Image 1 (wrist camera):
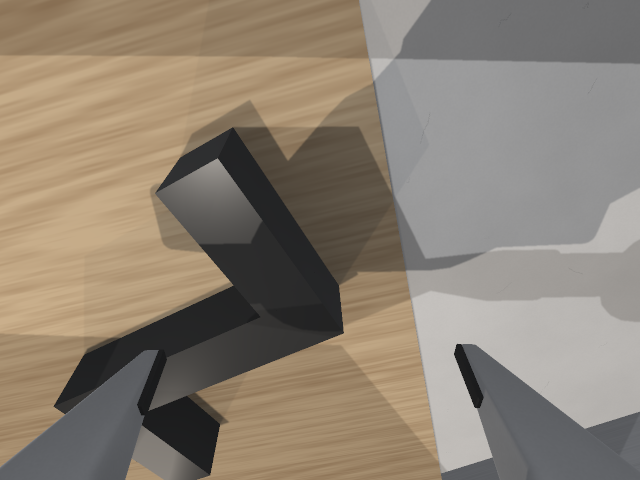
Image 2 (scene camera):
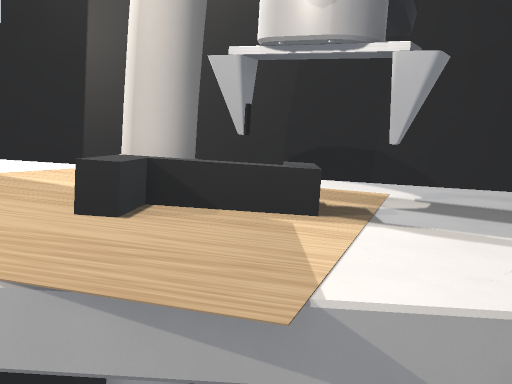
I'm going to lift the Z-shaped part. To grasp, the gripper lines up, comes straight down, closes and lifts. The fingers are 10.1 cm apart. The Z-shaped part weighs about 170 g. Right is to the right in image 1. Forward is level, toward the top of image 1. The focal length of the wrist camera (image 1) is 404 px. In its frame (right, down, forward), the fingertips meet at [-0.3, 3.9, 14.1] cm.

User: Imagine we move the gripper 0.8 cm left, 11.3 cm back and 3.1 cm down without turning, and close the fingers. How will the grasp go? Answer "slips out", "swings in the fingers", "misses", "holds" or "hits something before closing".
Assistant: hits something before closing

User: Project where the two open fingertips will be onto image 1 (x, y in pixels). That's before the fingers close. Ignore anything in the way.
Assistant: [209, 448] and [387, 443]

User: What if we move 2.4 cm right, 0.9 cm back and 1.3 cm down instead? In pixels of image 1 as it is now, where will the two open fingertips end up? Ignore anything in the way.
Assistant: [243, 342] and [501, 338]

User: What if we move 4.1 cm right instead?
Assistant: [285, 351] and [570, 346]
